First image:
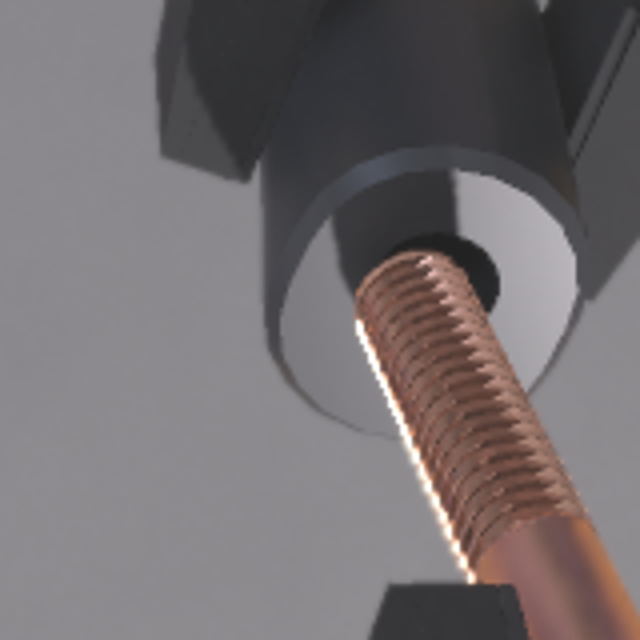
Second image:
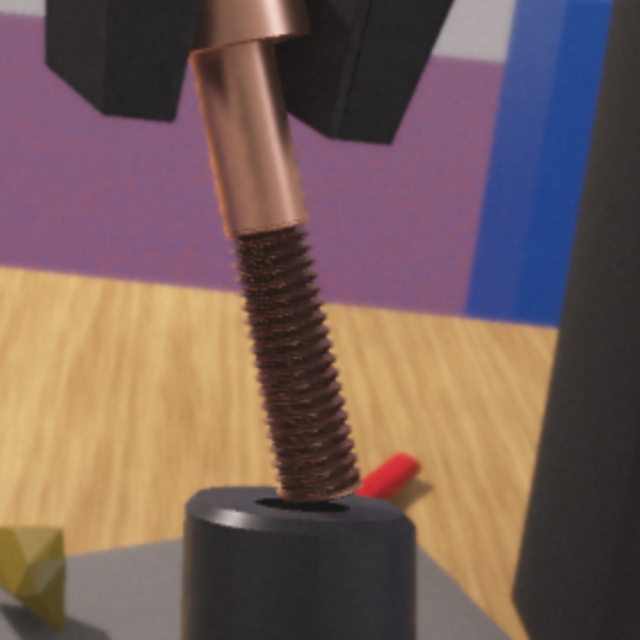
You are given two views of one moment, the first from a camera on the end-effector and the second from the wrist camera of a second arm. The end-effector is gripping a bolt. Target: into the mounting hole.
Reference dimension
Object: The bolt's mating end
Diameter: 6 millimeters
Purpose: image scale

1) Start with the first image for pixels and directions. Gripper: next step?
Swing the bolt's back end 13.9 degrees to the left and 2.4 degrees toward the viewer, pivoting on its leading end. Move the bolt 1.4 mm to the right. Then guide it straight in.
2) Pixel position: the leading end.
(408, 297)
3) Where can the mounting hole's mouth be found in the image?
(436, 286)
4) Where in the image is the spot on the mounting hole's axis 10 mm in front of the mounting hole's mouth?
(453, 428)
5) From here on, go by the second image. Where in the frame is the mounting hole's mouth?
(302, 505)
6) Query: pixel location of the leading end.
(320, 492)
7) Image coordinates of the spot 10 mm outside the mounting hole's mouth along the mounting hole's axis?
(304, 352)
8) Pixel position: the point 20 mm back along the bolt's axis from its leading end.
(261, 198)
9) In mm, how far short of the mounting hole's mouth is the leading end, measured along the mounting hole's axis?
0.8 mm
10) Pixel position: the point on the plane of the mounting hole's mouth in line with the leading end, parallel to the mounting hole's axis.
(320, 504)
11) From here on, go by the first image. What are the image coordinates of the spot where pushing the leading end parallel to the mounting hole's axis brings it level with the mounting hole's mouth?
(407, 286)
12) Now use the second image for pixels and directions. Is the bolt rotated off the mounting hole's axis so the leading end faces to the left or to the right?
right
